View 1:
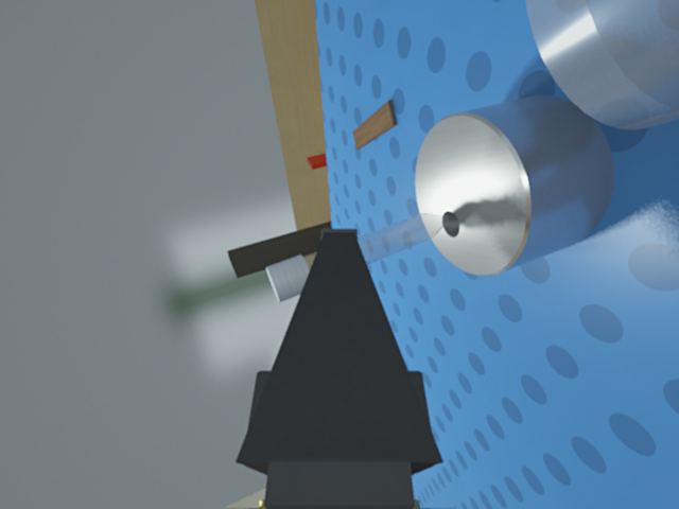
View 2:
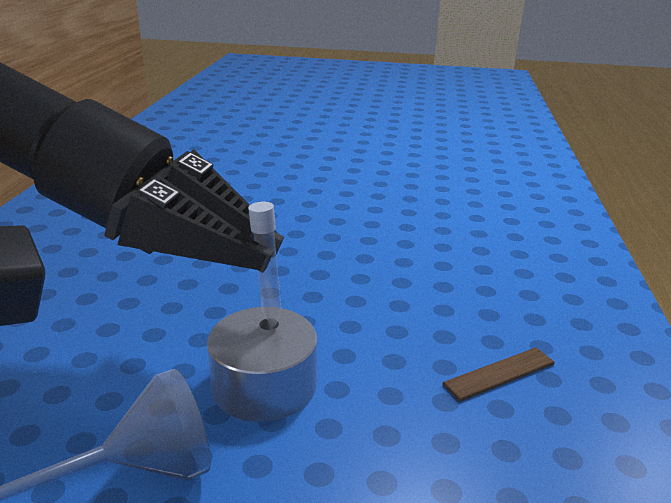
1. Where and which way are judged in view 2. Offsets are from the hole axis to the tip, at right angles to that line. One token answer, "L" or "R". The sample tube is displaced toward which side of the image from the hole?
R
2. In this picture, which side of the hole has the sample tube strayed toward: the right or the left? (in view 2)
It has strayed toward the right.
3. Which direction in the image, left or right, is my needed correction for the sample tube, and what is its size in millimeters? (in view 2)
Left, 2.6 mm
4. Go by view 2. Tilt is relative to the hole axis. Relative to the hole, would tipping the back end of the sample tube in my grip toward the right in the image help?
Yes
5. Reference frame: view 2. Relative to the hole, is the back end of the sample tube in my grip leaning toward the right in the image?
No
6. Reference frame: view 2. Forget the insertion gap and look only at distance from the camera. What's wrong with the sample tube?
Too close to the camera.
